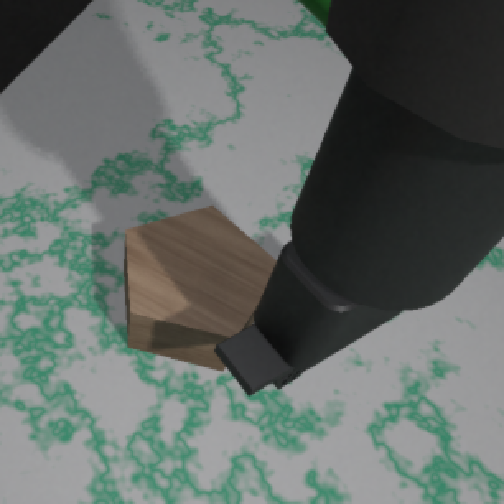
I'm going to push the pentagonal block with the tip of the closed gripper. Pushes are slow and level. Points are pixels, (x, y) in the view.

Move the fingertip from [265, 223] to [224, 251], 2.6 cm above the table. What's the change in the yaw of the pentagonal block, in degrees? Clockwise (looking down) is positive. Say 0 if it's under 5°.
0
